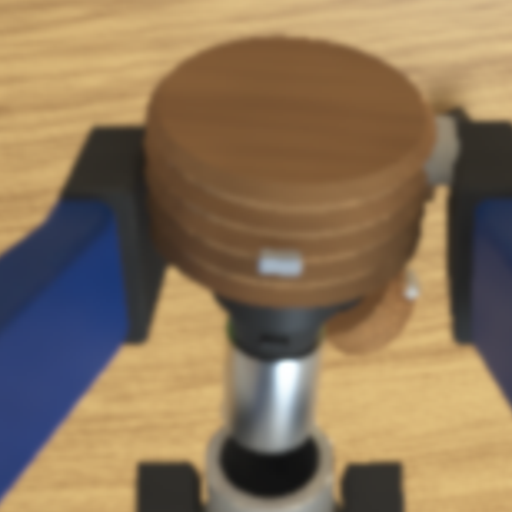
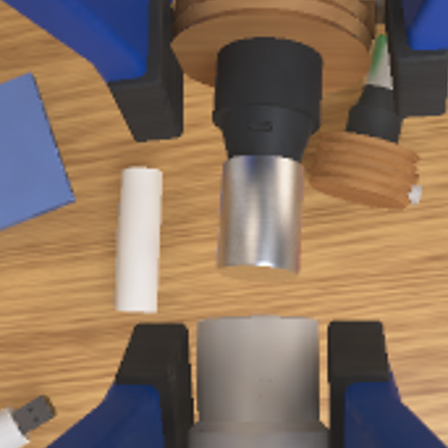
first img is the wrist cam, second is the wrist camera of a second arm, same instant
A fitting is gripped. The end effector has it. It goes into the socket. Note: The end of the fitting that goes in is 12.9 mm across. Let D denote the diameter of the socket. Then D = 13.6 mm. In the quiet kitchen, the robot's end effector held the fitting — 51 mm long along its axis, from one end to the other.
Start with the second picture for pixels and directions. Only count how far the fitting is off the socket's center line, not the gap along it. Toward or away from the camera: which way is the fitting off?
Away from the camera

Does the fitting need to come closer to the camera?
Yes.

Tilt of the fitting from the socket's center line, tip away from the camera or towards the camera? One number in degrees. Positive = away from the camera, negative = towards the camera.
-5.1

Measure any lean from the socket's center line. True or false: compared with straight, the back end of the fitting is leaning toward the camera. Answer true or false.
false

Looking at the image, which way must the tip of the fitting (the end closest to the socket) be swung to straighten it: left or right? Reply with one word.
right

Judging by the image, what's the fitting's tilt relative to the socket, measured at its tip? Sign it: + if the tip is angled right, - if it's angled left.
-3.9°

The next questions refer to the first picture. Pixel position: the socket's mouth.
(269, 457)

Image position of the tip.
(268, 418)

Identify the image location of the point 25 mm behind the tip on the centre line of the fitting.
(279, 280)

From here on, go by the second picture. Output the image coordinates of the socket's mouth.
(257, 320)

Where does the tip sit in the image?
(257, 274)

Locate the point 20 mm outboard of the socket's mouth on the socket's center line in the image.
(256, 188)

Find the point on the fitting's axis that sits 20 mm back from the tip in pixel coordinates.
(264, 149)

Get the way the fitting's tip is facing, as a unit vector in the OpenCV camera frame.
[-0.06, 0.98, -0.17]

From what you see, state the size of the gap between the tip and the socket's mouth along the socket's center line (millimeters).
7.1

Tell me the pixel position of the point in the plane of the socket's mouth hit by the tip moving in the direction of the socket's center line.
(257, 320)

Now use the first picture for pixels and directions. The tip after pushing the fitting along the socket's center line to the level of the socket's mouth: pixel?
(269, 448)
